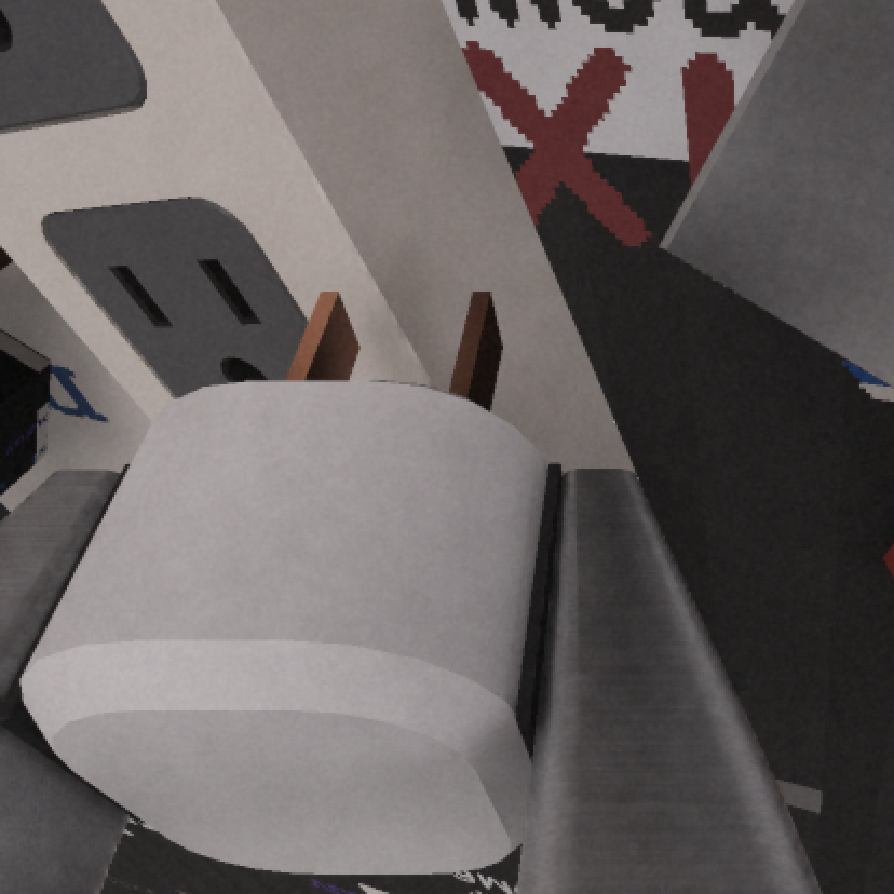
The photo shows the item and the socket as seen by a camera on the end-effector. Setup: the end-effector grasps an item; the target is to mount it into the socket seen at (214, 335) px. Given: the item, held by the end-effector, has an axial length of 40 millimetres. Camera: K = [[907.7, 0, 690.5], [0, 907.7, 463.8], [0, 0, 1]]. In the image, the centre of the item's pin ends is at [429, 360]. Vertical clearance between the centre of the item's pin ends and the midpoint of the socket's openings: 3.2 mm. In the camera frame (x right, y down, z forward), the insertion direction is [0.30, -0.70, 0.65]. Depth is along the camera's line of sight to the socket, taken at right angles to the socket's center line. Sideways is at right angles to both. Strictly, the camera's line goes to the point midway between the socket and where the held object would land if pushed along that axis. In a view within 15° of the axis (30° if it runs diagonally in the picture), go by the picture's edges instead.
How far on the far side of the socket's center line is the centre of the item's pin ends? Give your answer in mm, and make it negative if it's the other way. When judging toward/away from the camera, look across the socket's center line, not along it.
-24.7
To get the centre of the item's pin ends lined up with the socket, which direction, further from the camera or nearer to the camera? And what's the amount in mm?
24.7 mm further
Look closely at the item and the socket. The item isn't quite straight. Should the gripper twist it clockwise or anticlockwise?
anticlockwise
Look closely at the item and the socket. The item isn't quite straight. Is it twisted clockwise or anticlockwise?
clockwise
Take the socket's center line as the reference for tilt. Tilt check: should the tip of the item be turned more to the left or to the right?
right
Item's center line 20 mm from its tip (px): [380, 542]
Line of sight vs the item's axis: 46.2°
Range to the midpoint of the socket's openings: 10.8 cm
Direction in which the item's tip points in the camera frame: [0.00, -0.77, 0.64]
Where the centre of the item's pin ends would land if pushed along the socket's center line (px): [446, 338]
